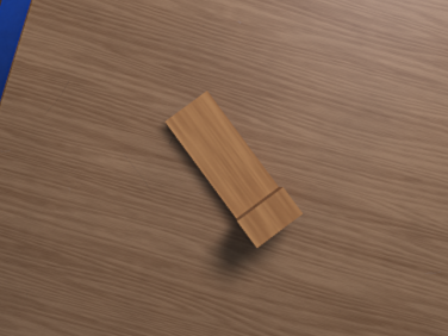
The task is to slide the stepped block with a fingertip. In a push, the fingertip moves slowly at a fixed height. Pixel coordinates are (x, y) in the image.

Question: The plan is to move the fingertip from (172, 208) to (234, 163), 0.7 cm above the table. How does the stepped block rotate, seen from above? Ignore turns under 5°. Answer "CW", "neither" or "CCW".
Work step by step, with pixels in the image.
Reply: In the image, it goes mostly right.
The center of mass is at (246, 187).
The push's line passes above the center of mass.
Pushing right, above the center of mass, turns it clockwise.
Answer: CW
